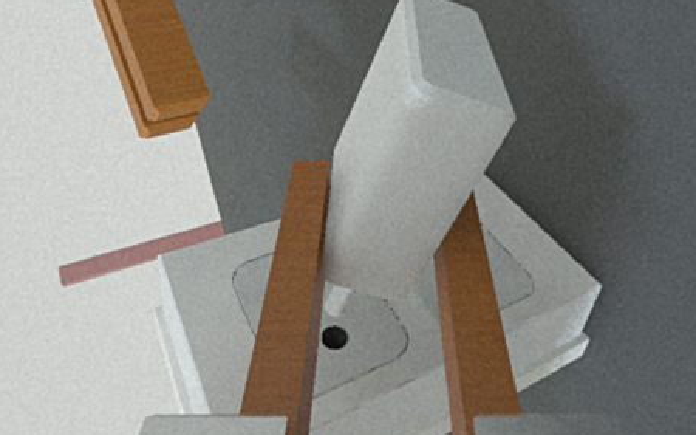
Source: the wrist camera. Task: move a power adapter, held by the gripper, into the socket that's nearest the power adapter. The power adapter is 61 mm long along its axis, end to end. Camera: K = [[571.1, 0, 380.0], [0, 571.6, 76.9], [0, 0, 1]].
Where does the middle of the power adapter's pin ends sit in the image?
[337, 272]

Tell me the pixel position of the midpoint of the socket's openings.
[317, 306]

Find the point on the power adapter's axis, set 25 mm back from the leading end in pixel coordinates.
[378, 190]

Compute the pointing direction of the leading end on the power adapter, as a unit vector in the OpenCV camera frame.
[-0.37, 0.81, 0.46]

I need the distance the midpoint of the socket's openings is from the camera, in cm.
15.2 cm

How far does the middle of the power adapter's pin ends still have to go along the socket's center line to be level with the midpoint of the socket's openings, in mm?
19.2 mm

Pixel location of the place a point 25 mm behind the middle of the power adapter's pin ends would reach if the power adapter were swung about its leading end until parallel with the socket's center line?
[347, 184]

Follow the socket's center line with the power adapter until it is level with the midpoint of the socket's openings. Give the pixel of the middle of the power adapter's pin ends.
[330, 329]

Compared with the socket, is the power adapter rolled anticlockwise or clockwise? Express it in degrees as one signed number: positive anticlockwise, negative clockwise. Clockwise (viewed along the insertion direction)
-30.3

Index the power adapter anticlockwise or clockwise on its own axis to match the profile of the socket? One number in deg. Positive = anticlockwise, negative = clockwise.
30.3

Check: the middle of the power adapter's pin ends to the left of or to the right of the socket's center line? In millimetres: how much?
Right, 3.7 mm

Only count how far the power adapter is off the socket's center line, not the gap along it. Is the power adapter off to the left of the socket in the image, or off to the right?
It's off to the right.

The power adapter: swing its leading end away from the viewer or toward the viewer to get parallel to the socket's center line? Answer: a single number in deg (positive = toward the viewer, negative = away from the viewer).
0.0

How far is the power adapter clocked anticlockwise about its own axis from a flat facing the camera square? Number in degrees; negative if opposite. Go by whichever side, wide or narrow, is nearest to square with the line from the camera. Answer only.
17.2

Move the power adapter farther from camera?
Yes

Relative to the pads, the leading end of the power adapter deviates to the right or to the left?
Left

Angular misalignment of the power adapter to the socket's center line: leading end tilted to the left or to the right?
Left

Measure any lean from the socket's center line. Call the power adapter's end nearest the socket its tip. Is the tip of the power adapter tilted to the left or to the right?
The tip is tilted to the left.
